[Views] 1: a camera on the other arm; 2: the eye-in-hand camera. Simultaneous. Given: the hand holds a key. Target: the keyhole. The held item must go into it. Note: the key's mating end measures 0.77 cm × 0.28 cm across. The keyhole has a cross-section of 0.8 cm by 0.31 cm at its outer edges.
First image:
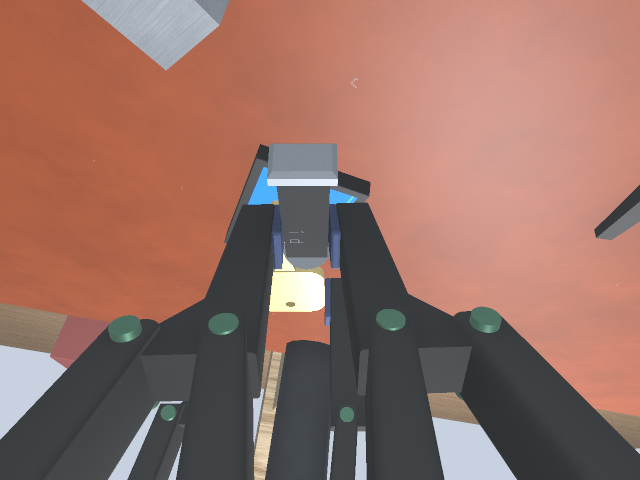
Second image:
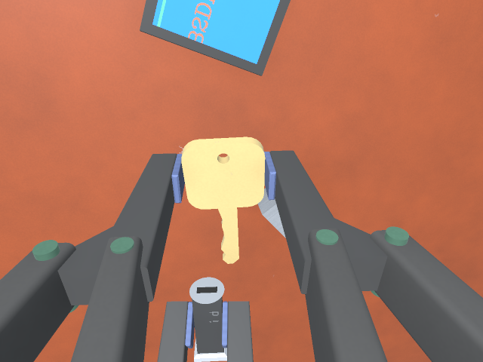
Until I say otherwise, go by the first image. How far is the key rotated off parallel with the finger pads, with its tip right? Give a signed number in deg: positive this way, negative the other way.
-2

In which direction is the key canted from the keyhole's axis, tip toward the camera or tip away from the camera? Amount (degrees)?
away, 10°

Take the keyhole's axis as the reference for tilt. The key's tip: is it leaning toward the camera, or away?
away

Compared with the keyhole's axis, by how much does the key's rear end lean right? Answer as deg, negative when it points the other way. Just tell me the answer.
0

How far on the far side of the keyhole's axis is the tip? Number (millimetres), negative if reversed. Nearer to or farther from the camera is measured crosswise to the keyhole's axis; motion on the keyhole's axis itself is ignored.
16.7

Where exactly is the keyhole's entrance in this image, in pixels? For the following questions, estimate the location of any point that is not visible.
[307, 247]

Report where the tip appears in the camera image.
[276, 203]

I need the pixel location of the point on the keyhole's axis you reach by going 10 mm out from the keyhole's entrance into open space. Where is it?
[307, 263]

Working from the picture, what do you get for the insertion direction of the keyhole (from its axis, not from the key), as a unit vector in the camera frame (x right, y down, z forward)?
[0.00, -0.50, -0.87]

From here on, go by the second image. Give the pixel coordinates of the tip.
[230, 261]

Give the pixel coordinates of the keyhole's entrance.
[207, 290]

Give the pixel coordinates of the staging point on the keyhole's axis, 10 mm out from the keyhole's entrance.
[205, 270]

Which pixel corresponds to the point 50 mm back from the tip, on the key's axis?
[224, 167]

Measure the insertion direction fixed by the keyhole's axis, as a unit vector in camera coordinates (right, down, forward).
[0.00, 0.89, 0.46]

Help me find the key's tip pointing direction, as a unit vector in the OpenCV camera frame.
[0.02, 0.79, 0.61]

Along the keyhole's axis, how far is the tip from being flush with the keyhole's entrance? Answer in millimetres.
0.4 mm

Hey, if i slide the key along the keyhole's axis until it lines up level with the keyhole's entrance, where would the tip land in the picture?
[230, 261]

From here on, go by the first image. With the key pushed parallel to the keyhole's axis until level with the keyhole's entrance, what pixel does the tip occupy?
[276, 202]
